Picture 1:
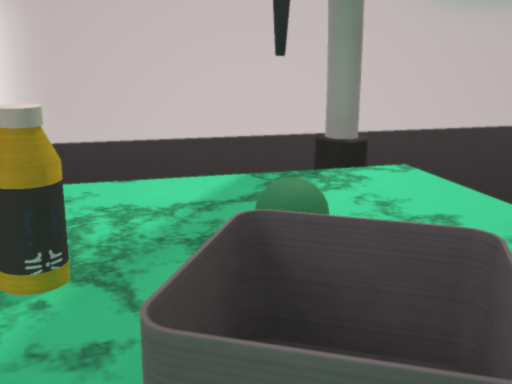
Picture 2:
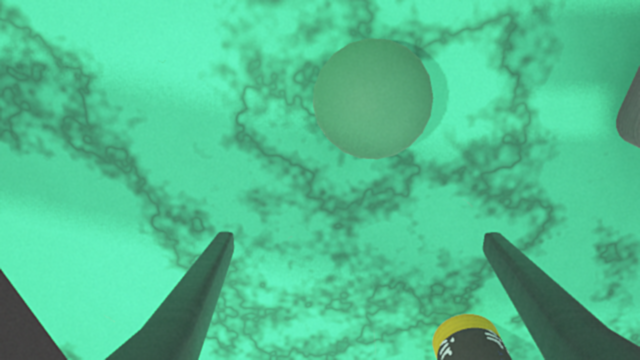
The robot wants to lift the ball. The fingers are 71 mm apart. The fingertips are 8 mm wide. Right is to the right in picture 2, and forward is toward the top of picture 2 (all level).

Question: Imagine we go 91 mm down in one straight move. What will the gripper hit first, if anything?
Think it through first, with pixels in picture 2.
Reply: Path of the gripper's tip: [358, 241] to [344, 145]
Height above the table: 163 mm to 72 mm
Nothing is in the way.
Answer: Nothing
